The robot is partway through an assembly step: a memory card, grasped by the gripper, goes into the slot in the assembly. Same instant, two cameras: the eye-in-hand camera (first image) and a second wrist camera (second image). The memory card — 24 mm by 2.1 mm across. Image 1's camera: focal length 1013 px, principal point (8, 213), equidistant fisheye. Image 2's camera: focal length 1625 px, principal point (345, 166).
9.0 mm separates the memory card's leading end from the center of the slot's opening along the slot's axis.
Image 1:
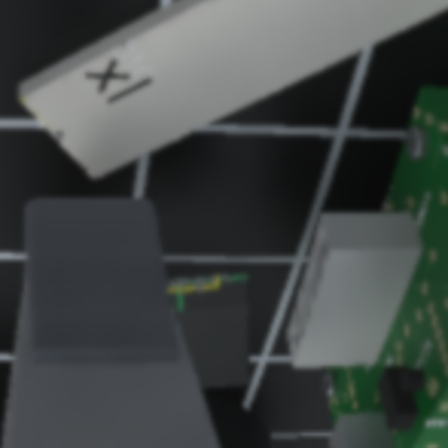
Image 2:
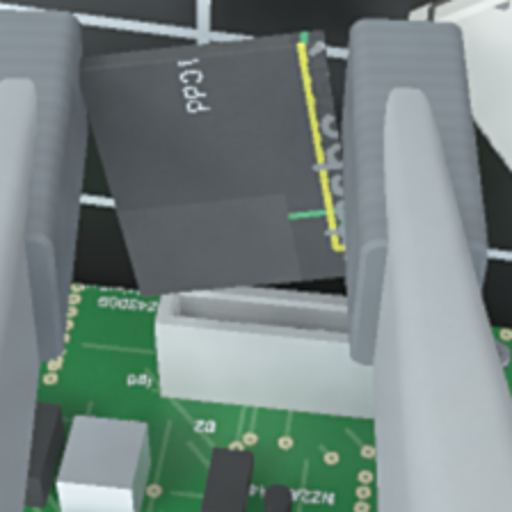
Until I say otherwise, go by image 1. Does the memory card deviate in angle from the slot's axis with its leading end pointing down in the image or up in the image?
Up

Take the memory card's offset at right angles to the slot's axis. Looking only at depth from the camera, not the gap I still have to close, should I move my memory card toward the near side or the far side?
Toward the near side.

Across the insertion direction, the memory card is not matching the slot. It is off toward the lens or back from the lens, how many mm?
Back from the lens, 1 mm.

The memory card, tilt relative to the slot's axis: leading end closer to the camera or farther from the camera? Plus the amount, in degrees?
Closer, 9°

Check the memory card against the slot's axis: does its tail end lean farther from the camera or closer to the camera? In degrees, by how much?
Farther, 9°

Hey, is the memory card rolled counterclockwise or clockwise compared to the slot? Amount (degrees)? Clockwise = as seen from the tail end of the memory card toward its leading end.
Counterclockwise, 8°

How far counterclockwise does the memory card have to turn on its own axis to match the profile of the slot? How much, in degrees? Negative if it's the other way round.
-8

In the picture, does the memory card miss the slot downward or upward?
It misses downward in the picture.

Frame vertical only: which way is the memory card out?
Toward the bottom
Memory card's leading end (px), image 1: (248, 326)
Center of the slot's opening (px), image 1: (307, 295)
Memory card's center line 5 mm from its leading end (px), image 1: (215, 329)
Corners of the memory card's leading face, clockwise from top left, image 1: (246, 262), (248, 272), (250, 384), (249, 374)
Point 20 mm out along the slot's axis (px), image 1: (176, 299)
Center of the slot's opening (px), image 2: (284, 313)
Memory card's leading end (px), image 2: (251, 280)
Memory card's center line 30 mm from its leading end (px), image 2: (202, 65)
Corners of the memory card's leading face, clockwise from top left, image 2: (143, 284), (360, 261), (361, 275), (142, 298)
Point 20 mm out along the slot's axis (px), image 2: (284, 192)
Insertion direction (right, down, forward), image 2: [-0.03, 0.70, 0.71]
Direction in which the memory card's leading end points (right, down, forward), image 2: [0.12, 0.74, 0.67]
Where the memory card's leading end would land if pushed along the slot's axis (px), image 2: (252, 331)
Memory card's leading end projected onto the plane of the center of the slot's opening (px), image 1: (306, 324)

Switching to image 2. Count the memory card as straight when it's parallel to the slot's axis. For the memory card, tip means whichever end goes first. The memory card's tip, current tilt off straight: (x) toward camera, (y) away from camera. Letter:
x

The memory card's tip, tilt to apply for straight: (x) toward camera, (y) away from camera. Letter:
y
